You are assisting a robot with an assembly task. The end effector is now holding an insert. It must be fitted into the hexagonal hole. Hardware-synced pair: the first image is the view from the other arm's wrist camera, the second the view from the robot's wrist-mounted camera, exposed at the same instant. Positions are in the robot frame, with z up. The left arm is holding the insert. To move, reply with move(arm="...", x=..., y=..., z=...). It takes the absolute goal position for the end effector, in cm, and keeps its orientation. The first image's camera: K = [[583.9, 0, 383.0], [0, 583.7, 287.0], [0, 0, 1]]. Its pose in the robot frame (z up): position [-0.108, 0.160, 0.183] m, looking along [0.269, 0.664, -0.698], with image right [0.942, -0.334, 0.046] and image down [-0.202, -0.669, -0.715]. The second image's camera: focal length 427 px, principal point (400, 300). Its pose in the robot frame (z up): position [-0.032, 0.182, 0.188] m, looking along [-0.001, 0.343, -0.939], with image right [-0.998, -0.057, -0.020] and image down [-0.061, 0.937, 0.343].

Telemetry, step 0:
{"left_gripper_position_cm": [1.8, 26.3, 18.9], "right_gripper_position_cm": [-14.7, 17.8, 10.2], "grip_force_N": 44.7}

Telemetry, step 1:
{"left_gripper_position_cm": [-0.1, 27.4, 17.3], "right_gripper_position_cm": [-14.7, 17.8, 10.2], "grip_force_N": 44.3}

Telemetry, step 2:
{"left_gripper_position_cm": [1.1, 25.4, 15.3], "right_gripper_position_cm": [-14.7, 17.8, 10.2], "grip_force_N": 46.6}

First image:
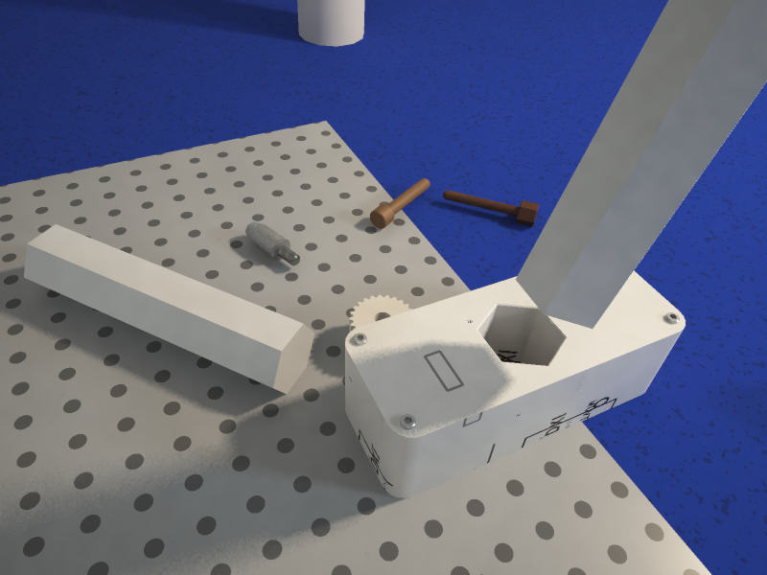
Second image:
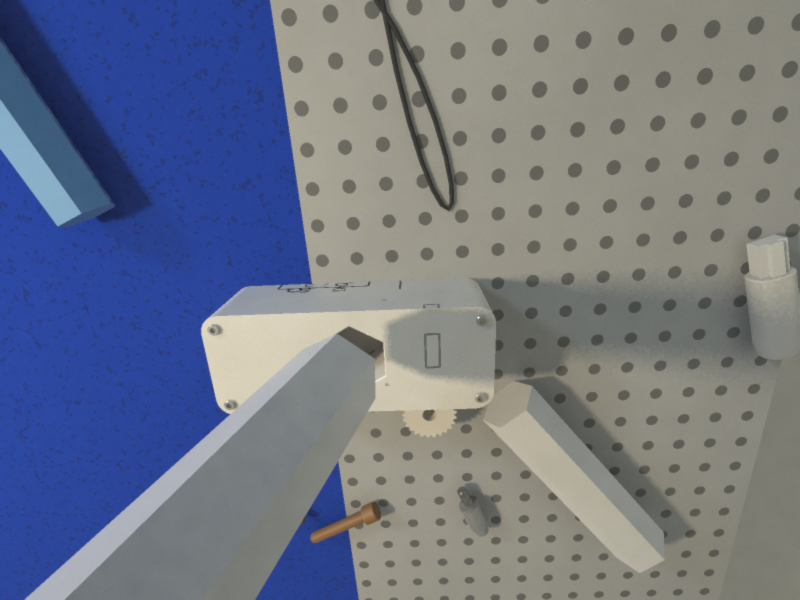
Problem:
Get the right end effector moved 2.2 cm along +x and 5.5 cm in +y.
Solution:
move(arm="right", x=-12.5, y=23.3, z=10.2)
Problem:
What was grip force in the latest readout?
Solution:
46.6 N
